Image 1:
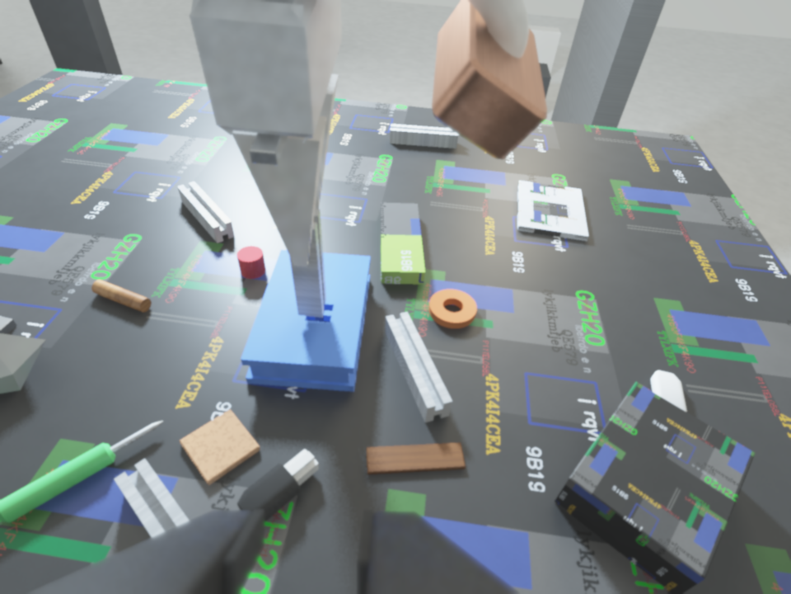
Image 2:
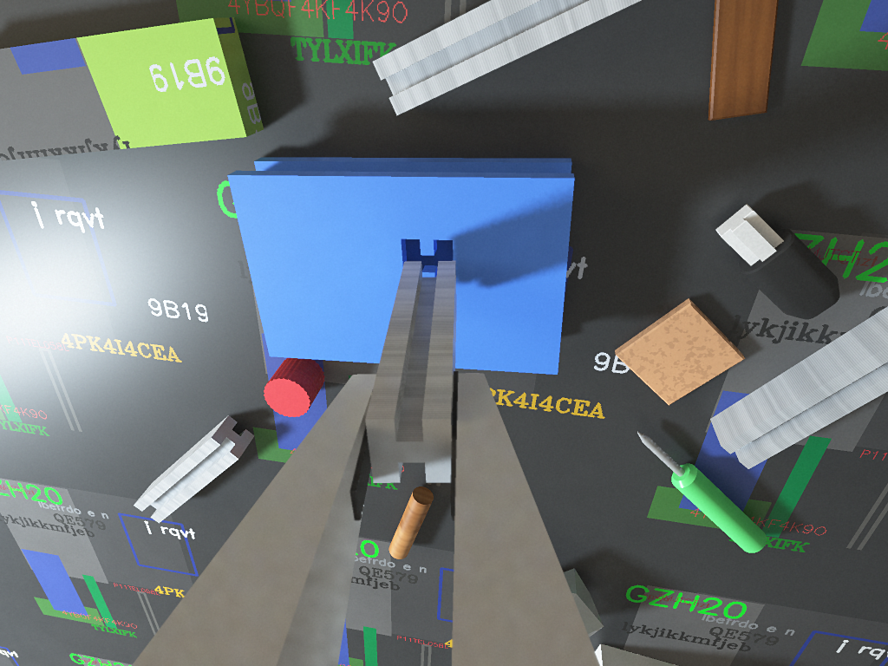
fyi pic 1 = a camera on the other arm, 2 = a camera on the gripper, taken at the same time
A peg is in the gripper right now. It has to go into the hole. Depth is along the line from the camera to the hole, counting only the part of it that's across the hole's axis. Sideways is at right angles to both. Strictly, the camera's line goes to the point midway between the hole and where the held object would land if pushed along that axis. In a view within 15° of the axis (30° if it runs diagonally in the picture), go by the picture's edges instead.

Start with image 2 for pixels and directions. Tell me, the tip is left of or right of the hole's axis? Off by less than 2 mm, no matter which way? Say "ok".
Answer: right
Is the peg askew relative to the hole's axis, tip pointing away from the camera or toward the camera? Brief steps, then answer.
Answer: Tip at (431, 284)
50 mm back along its center line: (420, 371)
If it were straight, that would be at (393, 374)
The difference has a component of 12.1 px toward the camera
At about 3.34 px/mm, that's 12.1 / 3.34 = 3.6 mm
Its tail end leans asin(3.6 / 50) = 4° that way, so its tip points away from the camera
Answer: away
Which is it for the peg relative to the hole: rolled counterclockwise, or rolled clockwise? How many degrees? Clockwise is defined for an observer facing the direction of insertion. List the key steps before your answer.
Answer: Across its tip, its midline runs from (405, 285) to (456, 284)
Matched to the hole, that would run from (405, 285) to (456, 284)
So it's rolled about 0°
Answer: 0°
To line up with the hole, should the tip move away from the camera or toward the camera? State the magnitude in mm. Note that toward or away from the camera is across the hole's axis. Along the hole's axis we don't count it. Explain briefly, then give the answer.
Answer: Image 2: tip at (431, 284), hole at (427, 263)
Image 1: tip at (312, 306), hole at (319, 312)
Let g be the gap along the axis, d the offset away from image 2's camera, and s the offset to the right in image 2
s ≈ 3.6 mm
In image 2 it looks 5.5 mm out along the axis: 0.44 g + 0.9 d - 0.02 s = 5.5
In image 1 it looks 4.2 mm out along the axis: 0.7 g + 0.43 d - 0.57 s = 4.2
Solving: g = 7.3 mm, d = 2.6 mm
Answer: toward, 2.6 mm
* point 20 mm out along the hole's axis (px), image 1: (317, 290)
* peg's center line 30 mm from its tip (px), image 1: (309, 276)
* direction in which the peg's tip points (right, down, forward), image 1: [-0.07, 0.62, 0.78]
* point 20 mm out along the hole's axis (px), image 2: (415, 291)
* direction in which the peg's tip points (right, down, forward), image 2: [0.03, -0.48, 0.87]
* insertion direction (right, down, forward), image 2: [0.16, -0.50, 0.85]
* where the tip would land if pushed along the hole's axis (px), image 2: (434, 275)
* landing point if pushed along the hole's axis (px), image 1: (313, 314)
